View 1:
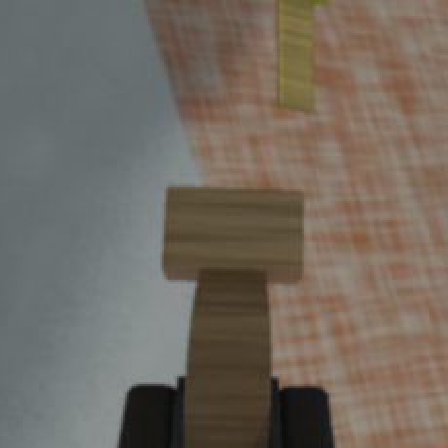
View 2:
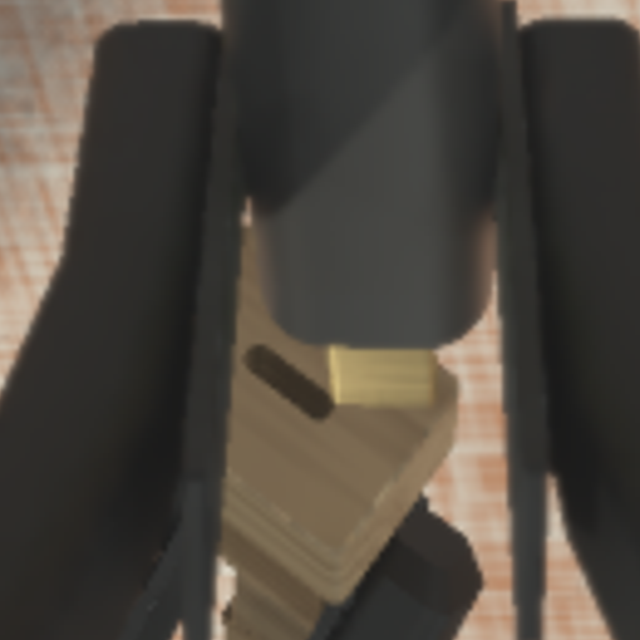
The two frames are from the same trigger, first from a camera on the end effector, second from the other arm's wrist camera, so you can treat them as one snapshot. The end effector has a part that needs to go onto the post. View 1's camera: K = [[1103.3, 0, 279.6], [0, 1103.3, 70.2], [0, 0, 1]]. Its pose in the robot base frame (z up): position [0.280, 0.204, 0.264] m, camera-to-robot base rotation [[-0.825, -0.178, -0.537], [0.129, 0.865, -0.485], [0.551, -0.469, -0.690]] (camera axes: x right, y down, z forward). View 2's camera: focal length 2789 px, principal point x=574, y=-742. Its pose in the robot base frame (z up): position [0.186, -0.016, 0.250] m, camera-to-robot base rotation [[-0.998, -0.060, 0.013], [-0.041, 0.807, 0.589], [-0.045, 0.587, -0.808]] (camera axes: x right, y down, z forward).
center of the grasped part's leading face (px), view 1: x=235, y=198
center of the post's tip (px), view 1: x=295, y=109
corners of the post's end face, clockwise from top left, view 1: x=274, y=107, x=280, y=104, x=315, y=112, x=309, y=114
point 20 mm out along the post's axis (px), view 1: x=296, y=253
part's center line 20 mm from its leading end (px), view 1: x=229, y=350
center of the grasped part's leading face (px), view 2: x=288, y=381
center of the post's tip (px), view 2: x=384, y=395
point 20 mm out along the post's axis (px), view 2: x=391, y=505
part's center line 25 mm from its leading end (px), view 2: x=295, y=506
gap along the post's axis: 12.5 mm
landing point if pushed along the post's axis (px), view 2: x=279, y=307
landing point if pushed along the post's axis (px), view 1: x=235, y=110
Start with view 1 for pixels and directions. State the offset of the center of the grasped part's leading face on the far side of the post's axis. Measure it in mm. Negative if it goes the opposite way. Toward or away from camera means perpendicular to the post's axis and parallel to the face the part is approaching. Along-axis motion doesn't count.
0.2
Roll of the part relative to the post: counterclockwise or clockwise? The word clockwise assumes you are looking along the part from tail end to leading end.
counterclockwise
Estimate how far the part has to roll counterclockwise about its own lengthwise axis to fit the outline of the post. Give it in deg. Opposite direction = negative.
-34
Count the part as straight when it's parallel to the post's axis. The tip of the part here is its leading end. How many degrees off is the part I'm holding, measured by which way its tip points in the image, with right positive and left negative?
2°
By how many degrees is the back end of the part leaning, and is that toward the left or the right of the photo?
2°, toward the left.
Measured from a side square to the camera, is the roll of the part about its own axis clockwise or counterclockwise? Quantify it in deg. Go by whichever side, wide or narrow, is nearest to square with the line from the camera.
0°
